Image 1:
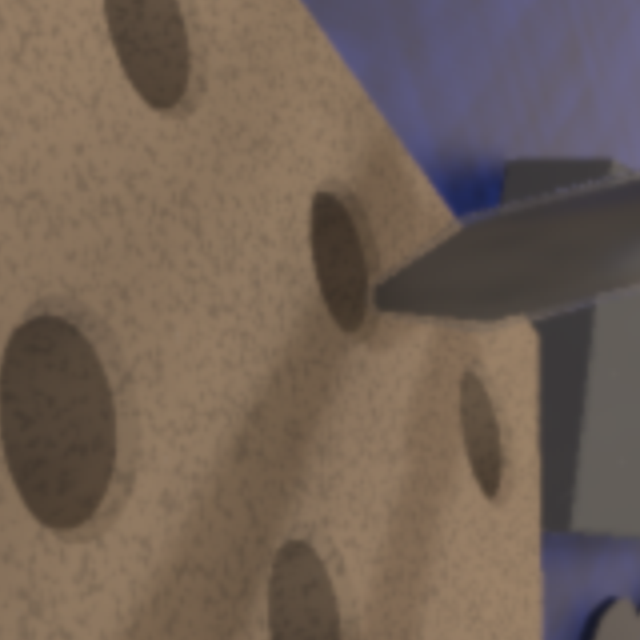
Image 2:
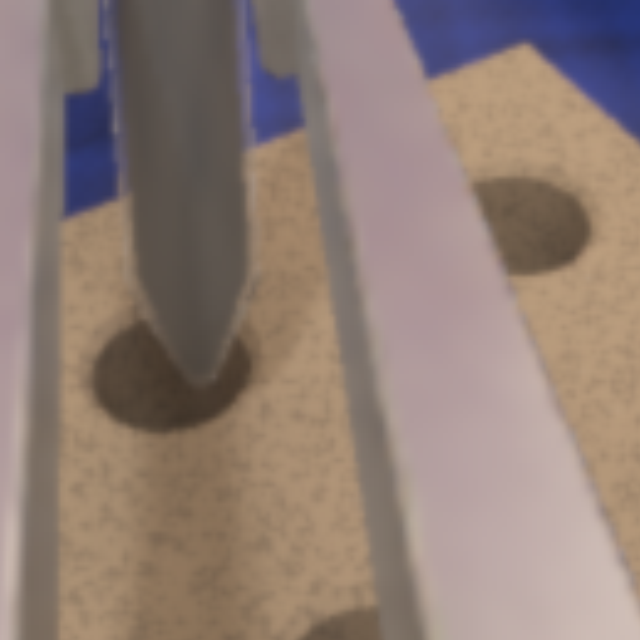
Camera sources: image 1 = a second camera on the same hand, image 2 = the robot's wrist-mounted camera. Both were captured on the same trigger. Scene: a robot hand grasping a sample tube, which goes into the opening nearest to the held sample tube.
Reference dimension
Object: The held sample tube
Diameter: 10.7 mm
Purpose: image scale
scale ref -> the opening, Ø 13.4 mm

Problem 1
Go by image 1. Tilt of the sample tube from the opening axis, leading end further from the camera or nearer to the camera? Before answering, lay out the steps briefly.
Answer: Leading end at [370, 301]
20 mm back along its center line: [582, 245]
If it were straight, that would be at [579, 240]
The difference has a component of 1.9 px further from the camera
At about 2.88 px/mm, that's 1.9 / 2.88 = 0.7 mm
Its tail end leans asin(0.7 / 20) = 2° that way, so its leading end points nearer to the camera
=> nearer

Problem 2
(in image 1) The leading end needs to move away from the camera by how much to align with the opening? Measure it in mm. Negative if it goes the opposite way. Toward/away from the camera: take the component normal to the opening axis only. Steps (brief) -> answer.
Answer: Image 1: leading end at [370, 301], opening at [347, 258]
Image 2: leading end at [199, 374], opening at [169, 360]
Let g be the gap along the axis, d the offset away from image 1's camera, and s the offset downward in image 1
s ≈ 4.3 mm
In image 1 it looks 1.1 mm out along the axis: 0.93 g + 0.37 d - 0.01 s = 1.1
In image 2 it looks 2.3 mm across the axis (right is positive): 0.53 d + 0.85 s = 2.3
Solving: g = 2.2 mm, d = -2.6 mm
=> +2.6
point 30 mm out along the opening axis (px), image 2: [133, 53]
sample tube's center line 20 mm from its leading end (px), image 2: [185, 163]
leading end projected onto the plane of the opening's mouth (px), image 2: [202, 395]
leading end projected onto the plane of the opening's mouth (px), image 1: [347, 307]
